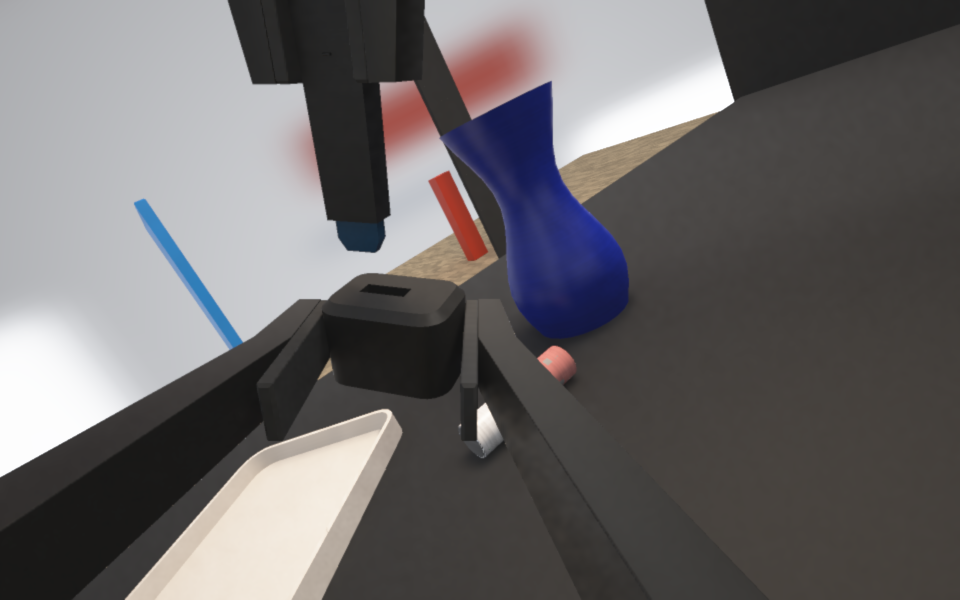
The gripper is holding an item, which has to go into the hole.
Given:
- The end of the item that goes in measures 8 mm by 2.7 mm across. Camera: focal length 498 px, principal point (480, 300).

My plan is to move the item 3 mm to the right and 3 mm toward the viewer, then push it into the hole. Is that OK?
Yes. It's already straight, so go ahead.
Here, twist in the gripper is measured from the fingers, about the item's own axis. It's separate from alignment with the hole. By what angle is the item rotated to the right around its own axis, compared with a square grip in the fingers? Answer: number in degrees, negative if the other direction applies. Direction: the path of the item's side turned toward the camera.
0
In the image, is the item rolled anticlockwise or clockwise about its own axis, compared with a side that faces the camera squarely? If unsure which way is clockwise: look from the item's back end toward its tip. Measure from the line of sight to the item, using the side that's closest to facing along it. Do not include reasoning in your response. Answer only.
clockwise
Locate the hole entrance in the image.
(385, 290)
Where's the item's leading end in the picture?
(363, 250)
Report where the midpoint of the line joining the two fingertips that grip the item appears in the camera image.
(338, 82)
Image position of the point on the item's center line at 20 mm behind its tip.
(348, 132)
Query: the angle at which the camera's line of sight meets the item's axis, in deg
71
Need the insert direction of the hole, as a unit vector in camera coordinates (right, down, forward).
[0.02, 0.90, 0.44]
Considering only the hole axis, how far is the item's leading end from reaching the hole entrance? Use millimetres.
7 mm
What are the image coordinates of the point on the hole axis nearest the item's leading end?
(381, 253)
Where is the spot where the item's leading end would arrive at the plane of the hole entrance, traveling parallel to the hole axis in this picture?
(368, 286)
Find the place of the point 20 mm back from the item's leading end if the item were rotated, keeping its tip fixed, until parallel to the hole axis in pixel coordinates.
(348, 132)
